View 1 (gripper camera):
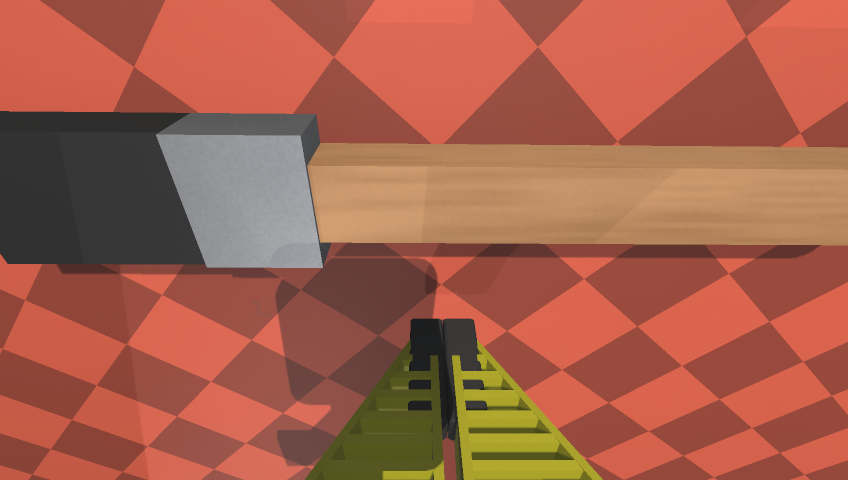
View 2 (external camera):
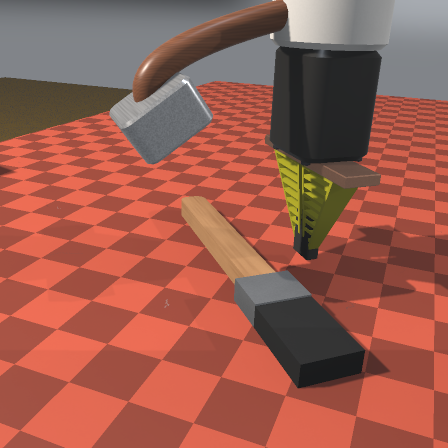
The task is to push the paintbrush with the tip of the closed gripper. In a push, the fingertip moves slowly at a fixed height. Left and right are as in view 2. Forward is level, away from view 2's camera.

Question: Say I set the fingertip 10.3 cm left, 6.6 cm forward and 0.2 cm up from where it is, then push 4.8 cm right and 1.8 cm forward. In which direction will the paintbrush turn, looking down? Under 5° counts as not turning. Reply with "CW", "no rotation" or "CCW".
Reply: CW
